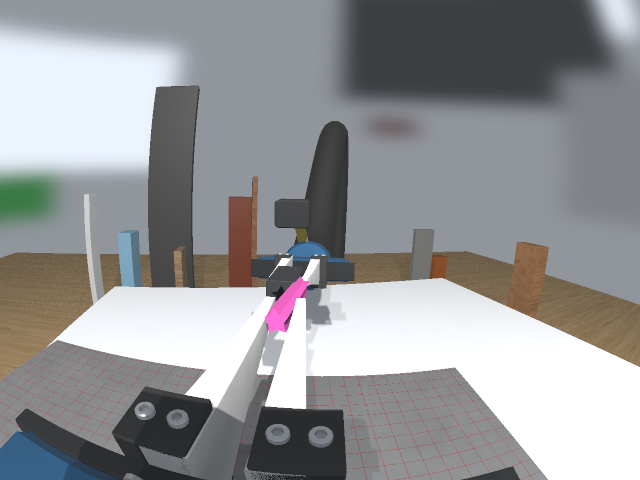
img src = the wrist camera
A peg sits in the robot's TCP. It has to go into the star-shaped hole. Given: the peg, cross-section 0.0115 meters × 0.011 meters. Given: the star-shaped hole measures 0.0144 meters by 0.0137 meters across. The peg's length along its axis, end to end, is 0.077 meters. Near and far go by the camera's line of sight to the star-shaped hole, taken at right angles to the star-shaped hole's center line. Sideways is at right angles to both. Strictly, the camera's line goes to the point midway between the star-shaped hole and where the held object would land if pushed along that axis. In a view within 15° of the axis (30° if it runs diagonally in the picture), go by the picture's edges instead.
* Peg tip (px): [301, 285]
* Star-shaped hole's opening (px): [281, 296]
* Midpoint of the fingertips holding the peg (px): [286, 301]
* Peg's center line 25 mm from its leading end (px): [295, 293]
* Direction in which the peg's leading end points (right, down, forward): [0.08, -0.05, 1.00]
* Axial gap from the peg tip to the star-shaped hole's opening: 0.8 mm
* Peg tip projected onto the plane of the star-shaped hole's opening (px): [301, 284]
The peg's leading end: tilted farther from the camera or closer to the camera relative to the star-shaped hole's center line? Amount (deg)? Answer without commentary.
4° farther
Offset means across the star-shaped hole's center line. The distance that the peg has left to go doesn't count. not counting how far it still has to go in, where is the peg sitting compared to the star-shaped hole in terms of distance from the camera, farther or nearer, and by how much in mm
nearer, 13.7 mm
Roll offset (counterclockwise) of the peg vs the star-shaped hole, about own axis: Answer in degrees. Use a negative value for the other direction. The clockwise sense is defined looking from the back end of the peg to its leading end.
8
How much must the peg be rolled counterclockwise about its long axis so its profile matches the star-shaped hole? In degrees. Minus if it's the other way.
-8
